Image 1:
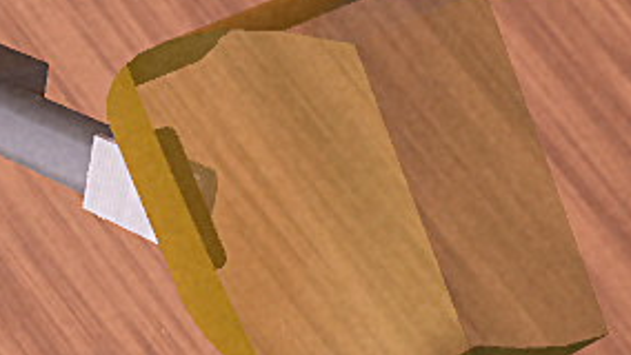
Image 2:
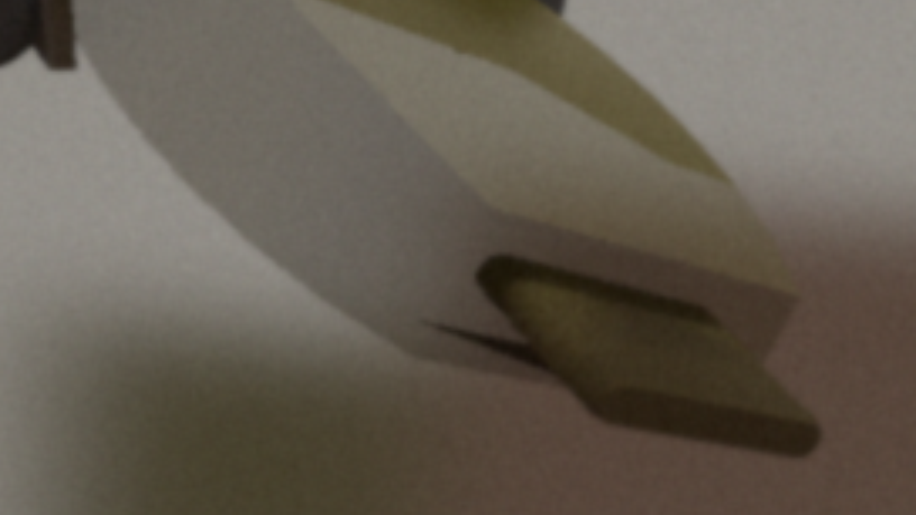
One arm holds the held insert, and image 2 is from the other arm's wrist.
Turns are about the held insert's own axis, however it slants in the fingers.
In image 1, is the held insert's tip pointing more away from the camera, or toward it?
away
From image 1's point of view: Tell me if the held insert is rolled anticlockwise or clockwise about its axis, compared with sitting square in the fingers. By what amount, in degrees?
22° anticlockwise
